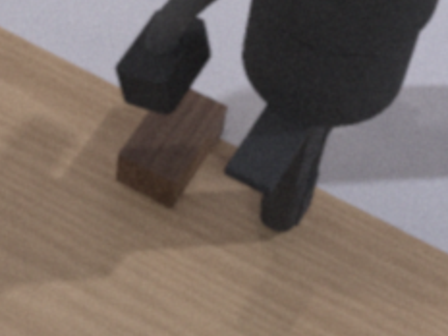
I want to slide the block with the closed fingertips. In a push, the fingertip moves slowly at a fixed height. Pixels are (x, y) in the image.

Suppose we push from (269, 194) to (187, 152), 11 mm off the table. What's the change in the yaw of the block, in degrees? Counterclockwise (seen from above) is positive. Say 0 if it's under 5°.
0
